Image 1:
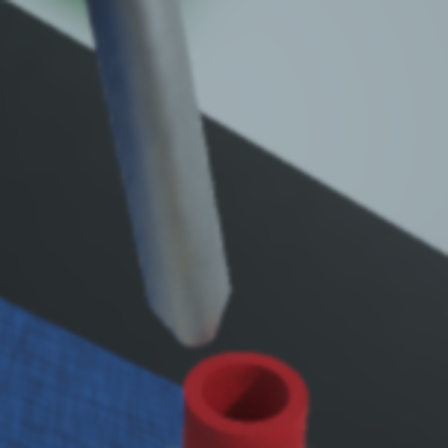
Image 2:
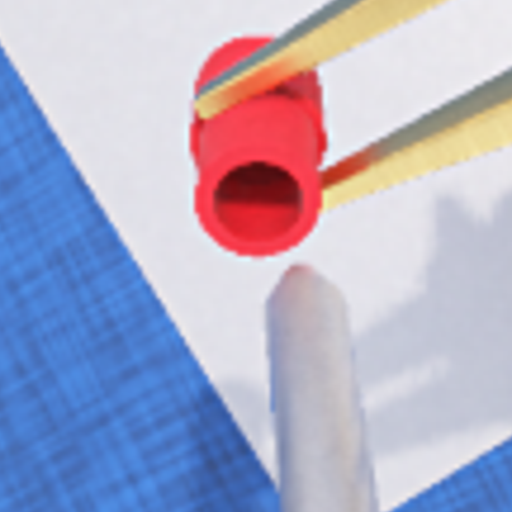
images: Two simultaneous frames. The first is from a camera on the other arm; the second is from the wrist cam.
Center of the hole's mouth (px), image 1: (245, 391)
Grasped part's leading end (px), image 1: (197, 335)
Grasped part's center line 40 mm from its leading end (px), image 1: (143, 56)
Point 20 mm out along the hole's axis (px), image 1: (251, 272)
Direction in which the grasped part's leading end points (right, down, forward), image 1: [0.17, 0.92, 0.35]
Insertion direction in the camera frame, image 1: [-0.01, 0.92, 0.40]
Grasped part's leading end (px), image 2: (300, 276)
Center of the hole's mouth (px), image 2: (258, 202)
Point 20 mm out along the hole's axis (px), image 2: (258, 277)
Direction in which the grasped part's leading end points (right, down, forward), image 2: [-0.07, -0.61, 0.79]
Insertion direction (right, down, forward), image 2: [-0.01, -0.46, 0.89]
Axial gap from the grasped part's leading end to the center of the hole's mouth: 11.3 mm
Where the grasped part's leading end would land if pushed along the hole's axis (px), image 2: (298, 234)
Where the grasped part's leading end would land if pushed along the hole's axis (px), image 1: (195, 401)

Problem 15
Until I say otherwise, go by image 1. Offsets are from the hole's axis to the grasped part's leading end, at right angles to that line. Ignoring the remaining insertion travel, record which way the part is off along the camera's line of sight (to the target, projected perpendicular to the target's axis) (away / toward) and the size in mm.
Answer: Toward, 2.8 mm

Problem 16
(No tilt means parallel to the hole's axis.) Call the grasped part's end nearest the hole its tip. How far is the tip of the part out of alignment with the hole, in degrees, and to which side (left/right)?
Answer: 11 degrees, right

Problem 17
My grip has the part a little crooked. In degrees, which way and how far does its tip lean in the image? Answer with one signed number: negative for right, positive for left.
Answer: -11°

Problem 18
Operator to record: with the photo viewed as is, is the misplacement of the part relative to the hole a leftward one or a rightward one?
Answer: Leftward

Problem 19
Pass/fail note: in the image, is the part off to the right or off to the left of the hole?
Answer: Off to the left

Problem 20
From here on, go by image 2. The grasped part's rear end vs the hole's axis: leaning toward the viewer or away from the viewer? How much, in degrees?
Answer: Away, 10°

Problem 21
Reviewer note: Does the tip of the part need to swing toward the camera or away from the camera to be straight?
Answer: The tip needs to swing 10° away from the camera.
